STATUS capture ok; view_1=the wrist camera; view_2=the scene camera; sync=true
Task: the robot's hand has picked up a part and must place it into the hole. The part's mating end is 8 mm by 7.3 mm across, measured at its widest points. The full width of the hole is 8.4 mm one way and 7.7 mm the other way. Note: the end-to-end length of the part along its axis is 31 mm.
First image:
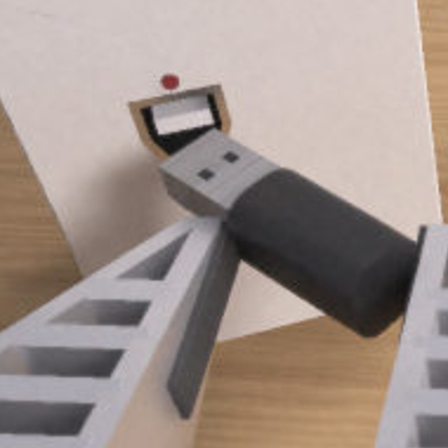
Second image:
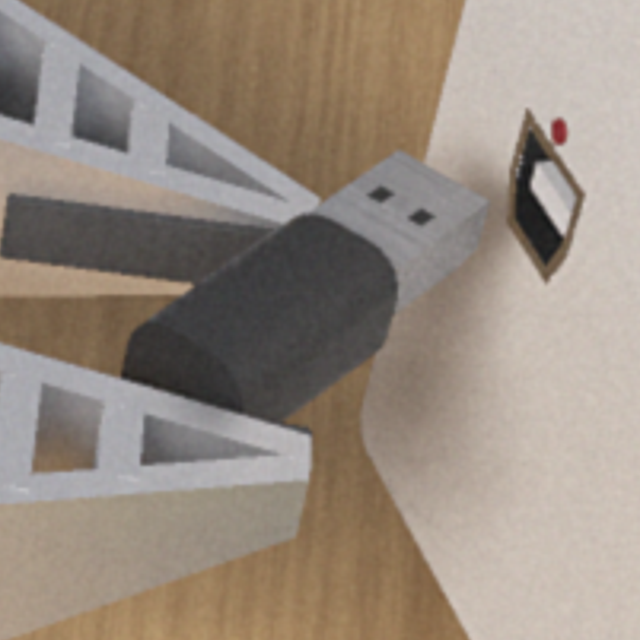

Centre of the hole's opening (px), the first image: (185, 126)
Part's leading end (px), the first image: (193, 170)
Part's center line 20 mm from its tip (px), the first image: (316, 245)
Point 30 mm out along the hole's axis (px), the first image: (220, 306)
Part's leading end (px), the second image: (435, 212)
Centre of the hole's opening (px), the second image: (541, 202)
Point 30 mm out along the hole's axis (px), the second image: (155, 243)
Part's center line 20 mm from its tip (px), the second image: (272, 330)
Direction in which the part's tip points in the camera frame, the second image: [0.71, -0.44, 0.54]
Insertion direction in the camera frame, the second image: [0.98, -0.11, 0.17]
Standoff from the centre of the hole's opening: 8.3 mm
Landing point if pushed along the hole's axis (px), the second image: (541, 201)
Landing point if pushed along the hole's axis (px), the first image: (184, 125)
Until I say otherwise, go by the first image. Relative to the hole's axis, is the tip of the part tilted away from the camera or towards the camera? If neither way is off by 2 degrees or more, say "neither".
Away
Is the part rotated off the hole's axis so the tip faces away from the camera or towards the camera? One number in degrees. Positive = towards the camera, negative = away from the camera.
-4
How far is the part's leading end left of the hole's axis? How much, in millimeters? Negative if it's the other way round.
0.1
